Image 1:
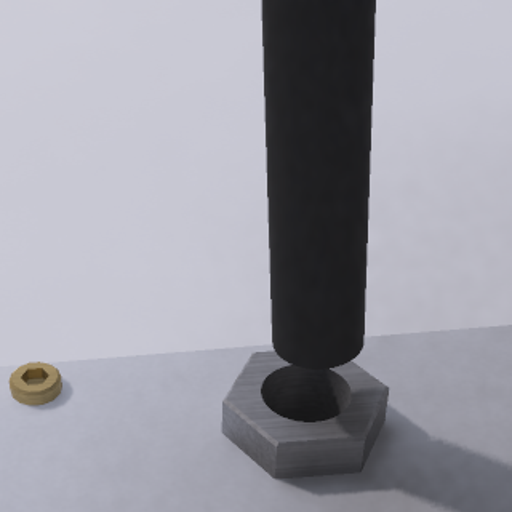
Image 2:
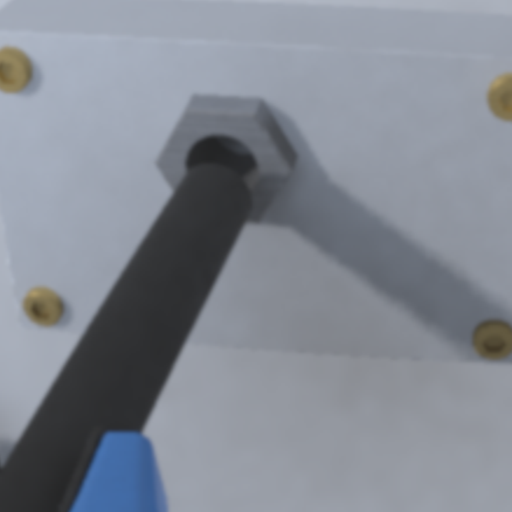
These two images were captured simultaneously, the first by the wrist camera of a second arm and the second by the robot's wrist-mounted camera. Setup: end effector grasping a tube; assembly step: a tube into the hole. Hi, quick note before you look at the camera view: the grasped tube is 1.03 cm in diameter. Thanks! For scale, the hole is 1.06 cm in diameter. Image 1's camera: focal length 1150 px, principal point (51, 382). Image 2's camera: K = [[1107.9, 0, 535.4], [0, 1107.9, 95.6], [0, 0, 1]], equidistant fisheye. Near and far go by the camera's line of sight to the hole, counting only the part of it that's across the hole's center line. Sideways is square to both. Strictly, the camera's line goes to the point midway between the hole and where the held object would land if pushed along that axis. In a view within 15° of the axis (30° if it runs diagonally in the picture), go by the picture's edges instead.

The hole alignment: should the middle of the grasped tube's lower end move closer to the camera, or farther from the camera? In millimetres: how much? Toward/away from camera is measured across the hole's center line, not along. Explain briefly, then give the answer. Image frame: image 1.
Image 1: tip at (317, 340), hole at (305, 392)
Image 2: tip at (215, 198), hole at (221, 168)
Let g be the gap along the axis, d the offset away from image 1's camera, and s the offset to the right in image 1
s ≈ 0.9 mm
In image 1 it looks 6.1 mm out along the axis: 0.76 g + 0.65 d = 6.1
In image 2 it looks 3.9 mm out along the axis: 0.5 g - 0.85 d - 0.16 s = 3.9
Solving: g = 8.0 mm, d = 0.0 mm
Answer: 0.0 mm
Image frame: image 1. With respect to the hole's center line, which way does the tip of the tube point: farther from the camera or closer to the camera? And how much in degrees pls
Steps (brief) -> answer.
Tip at (317, 340)
30 mm back along its center line: (318, 103)
If it were straight, that would be at (338, 100)
The difference has a component of 2.8 px closer to the camera
At about 4.77 px/mm, that's 2.8 / 4.77 = 0.6 mm
Its tail end leans asin(0.6 / 30) = 1° that way, so its tip points farther from the camera
Answer: 1° farther
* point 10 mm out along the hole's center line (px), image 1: (311, 326)
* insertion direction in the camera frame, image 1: [0.08, 0.76, 0.64]
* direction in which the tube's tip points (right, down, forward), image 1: [0.15, 0.75, 0.64]
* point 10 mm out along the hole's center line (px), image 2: (205, 203)
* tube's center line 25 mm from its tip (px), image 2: (155, 302)
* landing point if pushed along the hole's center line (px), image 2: (227, 170)
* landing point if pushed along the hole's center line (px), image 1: (313, 393)
